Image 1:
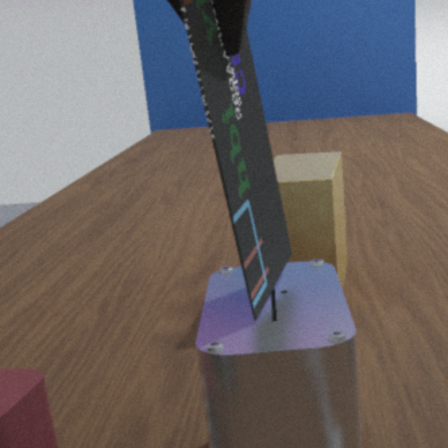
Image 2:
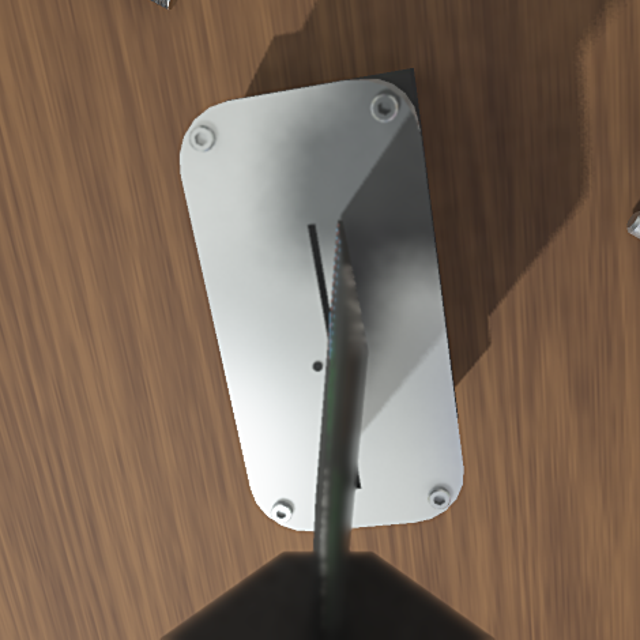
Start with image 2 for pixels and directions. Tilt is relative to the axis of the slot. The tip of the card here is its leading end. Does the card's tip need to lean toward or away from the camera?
It needs to lean toward the camera.

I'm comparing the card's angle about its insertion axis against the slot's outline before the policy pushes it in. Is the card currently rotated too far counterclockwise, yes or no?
No.

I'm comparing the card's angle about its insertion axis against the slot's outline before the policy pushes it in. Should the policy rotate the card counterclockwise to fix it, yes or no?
Yes.

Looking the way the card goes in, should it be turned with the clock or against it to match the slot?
Against it

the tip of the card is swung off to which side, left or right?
left

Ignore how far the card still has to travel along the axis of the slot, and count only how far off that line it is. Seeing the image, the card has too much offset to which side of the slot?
The left

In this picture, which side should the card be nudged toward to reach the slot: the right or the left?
It should be nudged toward the right.

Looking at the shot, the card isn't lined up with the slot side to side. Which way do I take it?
Right

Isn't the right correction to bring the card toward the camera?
No

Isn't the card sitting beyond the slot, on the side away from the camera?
No

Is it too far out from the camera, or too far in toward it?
Too far in toward the camera, 0.7 mm.

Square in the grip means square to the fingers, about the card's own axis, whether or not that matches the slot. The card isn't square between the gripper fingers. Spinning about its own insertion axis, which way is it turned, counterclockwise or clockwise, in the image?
clockwise

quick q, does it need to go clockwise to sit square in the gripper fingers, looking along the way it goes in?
no
